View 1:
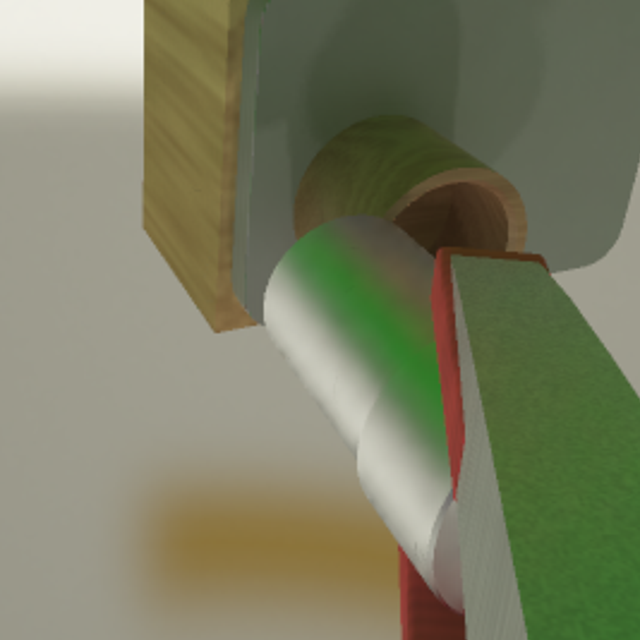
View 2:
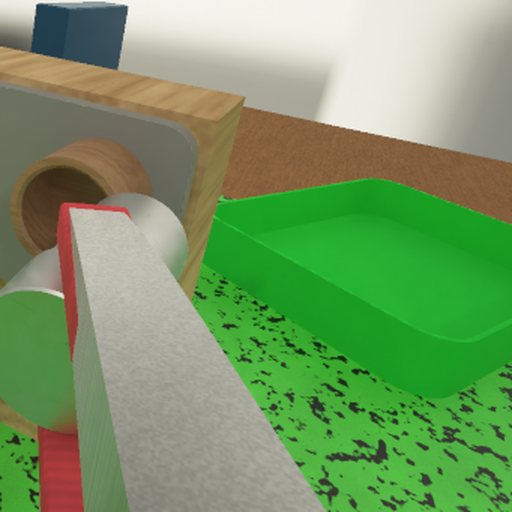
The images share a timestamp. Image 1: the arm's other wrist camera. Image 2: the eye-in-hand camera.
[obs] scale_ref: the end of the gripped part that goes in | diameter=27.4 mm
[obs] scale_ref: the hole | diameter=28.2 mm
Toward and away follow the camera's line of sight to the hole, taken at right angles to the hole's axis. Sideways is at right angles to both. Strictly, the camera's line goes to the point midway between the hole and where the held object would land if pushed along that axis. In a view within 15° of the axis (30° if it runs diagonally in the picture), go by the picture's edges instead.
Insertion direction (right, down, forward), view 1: [-0.49, -0.44, 0.75]
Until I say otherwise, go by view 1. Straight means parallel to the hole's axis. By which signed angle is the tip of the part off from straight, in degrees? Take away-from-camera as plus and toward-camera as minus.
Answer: +4°
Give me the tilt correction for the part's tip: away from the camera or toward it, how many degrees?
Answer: Toward the camera, 4°
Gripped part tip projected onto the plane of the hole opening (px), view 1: (336, 285)
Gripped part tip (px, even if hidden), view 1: (339, 287)
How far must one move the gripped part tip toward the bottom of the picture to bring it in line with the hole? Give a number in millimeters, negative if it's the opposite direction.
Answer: -15.6
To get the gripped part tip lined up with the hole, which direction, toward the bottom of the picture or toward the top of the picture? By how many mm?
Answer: Up, 15.6 mm
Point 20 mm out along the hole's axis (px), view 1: (515, 319)
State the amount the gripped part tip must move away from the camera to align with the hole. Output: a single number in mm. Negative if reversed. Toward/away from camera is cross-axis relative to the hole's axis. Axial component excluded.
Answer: 14.4
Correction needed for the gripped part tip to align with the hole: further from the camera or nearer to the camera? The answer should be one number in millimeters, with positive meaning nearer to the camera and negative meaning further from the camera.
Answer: -14.4
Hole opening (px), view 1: (445, 259)
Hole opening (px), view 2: (63, 218)
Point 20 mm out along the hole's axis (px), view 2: (29, 243)
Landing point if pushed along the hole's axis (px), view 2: (137, 238)
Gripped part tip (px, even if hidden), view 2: (136, 239)
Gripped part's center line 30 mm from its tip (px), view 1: (432, 389)
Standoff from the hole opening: 0.9 mm
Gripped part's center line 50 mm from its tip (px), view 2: (60, 346)
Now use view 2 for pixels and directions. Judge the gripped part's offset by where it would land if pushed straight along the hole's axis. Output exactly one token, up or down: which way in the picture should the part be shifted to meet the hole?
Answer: up
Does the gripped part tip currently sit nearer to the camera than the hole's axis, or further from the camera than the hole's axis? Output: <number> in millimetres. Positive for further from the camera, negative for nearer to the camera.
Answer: -12.6
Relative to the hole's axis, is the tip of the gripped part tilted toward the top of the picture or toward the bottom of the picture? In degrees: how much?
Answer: Up, 4°
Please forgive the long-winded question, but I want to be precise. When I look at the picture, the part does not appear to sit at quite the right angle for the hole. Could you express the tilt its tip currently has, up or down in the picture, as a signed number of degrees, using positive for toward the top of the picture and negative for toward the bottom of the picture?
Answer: +4°
